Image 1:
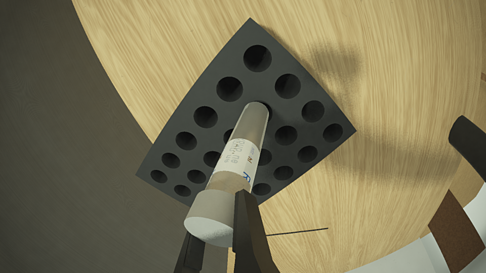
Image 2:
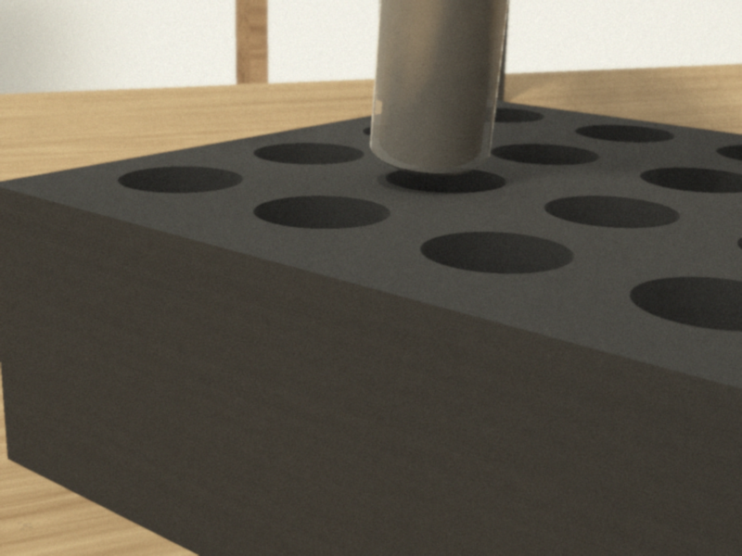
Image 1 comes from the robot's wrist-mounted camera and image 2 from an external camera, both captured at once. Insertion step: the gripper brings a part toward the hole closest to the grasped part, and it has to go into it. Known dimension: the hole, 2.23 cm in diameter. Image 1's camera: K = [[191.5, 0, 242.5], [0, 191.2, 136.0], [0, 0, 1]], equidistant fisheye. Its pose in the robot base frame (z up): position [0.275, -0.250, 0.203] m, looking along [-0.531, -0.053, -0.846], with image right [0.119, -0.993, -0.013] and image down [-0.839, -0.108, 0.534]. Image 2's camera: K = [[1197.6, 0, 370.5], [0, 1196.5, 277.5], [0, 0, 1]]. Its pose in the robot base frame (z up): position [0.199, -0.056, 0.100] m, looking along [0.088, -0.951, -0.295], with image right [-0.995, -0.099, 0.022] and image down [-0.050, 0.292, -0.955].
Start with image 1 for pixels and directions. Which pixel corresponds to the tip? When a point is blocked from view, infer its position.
(256, 113)

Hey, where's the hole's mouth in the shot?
(260, 114)

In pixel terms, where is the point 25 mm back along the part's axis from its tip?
(250, 128)

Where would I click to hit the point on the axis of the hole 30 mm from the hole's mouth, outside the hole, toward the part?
(262, 131)

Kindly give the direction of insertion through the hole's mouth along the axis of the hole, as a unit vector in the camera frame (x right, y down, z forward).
[0.01, -0.53, 0.85]

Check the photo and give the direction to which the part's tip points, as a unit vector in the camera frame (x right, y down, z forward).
[0.22, -0.55, 0.81]

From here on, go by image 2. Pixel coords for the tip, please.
(429, 153)

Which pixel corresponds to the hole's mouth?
(446, 179)

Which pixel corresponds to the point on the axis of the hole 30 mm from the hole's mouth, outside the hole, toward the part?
(452, 12)

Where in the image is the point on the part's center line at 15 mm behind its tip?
(436, 73)

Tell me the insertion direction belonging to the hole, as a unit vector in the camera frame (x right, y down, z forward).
[-0.02, 0.96, 0.30]

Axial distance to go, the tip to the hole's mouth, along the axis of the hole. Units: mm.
5 mm

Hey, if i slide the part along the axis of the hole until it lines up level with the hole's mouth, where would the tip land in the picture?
(428, 183)

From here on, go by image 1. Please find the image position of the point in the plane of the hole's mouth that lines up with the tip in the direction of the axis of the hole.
(255, 110)

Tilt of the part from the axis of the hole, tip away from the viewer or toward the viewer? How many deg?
0°

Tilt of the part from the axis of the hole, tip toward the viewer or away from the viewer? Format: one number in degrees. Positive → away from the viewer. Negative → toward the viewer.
0

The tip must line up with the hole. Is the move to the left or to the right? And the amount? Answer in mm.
3 mm right

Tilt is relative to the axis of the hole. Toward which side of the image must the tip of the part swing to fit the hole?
Left

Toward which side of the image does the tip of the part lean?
Right

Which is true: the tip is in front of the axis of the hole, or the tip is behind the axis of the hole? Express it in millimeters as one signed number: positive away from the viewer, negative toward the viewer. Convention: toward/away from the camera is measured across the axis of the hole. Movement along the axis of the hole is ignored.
-4

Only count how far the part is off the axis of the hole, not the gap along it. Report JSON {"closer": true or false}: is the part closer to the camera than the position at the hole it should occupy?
{"closer": true}

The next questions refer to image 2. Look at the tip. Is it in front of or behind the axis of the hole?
In front

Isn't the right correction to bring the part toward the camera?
No

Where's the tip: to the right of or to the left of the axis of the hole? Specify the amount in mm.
3 mm left
